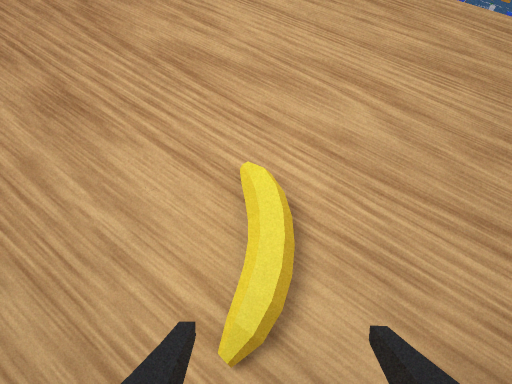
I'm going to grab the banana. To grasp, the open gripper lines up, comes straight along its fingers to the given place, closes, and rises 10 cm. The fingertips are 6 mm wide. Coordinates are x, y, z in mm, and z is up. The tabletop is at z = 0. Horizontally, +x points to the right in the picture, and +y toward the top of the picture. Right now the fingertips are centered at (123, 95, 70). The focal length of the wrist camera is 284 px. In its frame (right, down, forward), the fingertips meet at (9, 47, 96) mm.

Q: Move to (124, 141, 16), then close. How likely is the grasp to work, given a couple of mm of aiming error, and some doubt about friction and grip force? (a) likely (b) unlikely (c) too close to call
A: c

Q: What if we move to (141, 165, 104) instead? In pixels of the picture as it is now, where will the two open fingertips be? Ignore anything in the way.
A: (250, 107) and (410, 110)

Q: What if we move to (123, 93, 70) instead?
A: (195, 335) and (370, 339)

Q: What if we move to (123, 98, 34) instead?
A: (210, 329) and (339, 332)
